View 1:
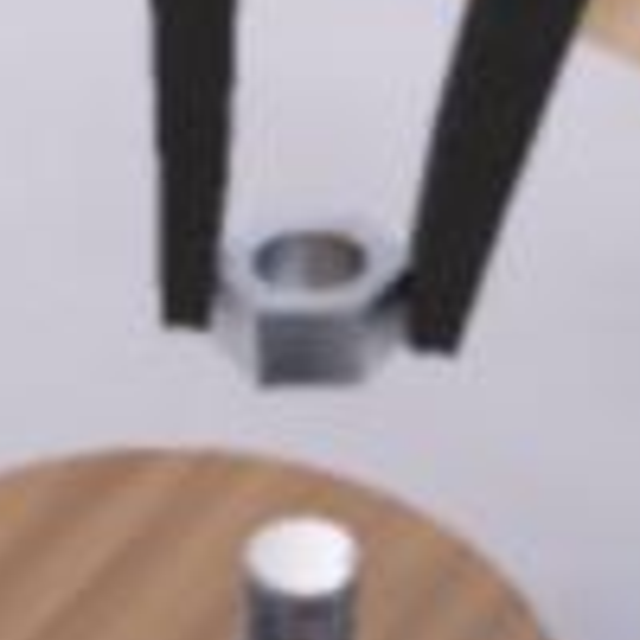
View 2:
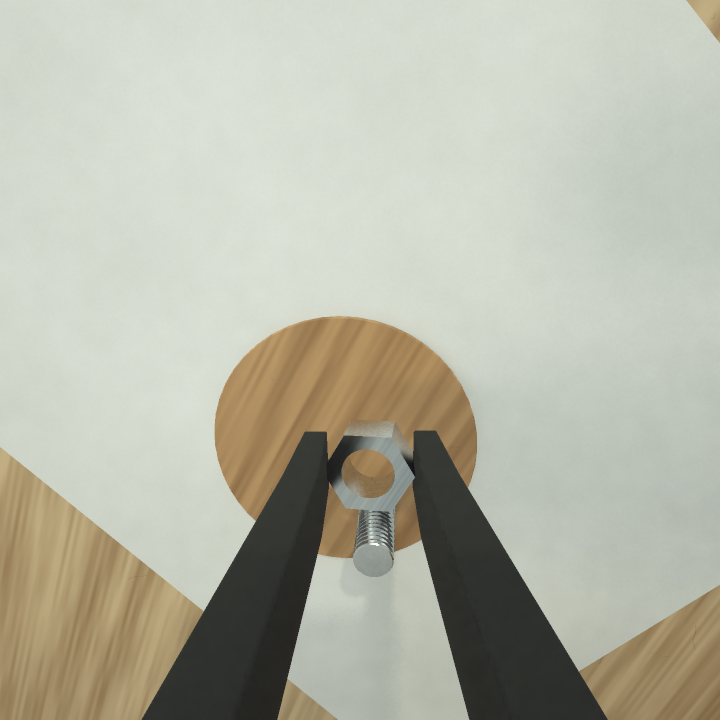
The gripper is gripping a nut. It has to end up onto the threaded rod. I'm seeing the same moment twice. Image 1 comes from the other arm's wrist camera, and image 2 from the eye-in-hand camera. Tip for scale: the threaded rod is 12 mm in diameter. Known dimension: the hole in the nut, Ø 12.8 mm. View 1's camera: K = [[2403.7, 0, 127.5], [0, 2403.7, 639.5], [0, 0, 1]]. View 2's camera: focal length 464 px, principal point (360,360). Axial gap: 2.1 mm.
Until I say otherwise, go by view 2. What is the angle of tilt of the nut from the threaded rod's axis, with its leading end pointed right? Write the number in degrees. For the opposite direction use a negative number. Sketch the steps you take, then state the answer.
Leading end at (373,455)
10 mm back along its center line: (368,473)
If it were straight, that would be at (371,474)
The difference has a component of 3.2 px left
At about 4.22 px/mm, that's 3.2 / 4.22 = 0.8 mm
Its rear end leans asin(0.8 / 10) = 5° that way, so its leading end points right
Answer: 5
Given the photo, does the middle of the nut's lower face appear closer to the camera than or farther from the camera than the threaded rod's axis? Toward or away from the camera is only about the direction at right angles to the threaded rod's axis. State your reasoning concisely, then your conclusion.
View 2: leading end at (373,455), threaded rod at (373,561)
View 1: leading end at (310,339), threaded rod at (302,555)
Let g be the gap along the axis, d the offset away from view 2's camera, and s the offset to the right in view 2
s ≈ -2.7 mm
In view 2 it looks -25.0 mm out along the axis: 0.64 g + 0.77 d + 0.01 s = -25.0
In view 1 it looks 23.8 mm out along the axis: 0.76 g - 0.65 d - 0.03 s = 23.8
Solving: g = 2.0 mm, d = -34.1 mm
Answer: Closer
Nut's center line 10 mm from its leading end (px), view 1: (309,261)
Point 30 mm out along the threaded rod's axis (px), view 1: (322,308)
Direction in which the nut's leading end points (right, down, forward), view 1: [0.06, 0.76, 0.65]
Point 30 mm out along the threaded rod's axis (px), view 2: (365,655)
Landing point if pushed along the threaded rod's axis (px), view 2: (373,451)
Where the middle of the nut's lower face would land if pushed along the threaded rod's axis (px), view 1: (309,354)
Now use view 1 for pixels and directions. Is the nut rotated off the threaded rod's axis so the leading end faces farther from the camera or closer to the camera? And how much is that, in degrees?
Closer, 1°
